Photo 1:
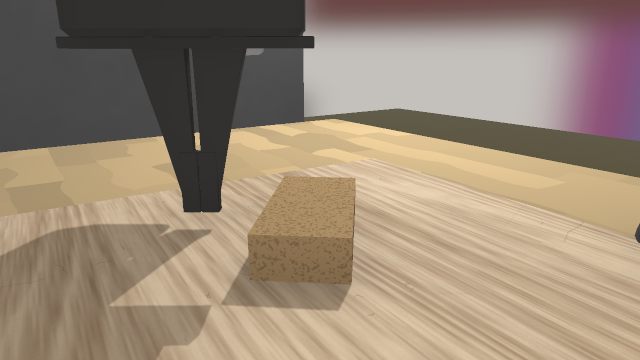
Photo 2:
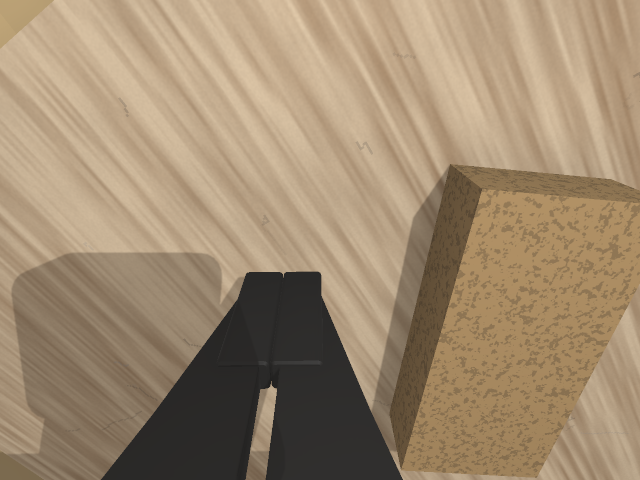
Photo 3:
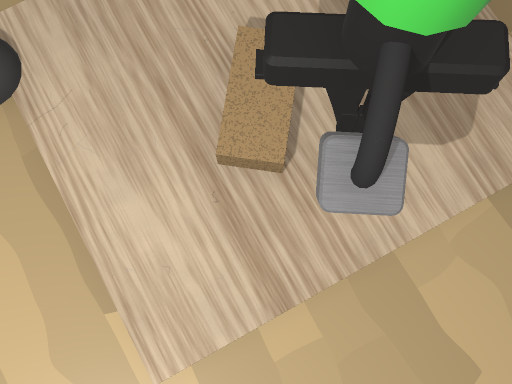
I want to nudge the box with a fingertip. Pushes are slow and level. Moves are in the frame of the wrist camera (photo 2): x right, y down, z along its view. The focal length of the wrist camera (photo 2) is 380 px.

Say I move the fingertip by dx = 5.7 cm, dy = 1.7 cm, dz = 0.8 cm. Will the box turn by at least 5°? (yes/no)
no

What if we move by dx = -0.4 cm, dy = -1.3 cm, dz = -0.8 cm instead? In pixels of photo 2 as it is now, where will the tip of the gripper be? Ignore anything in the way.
[266, 236]
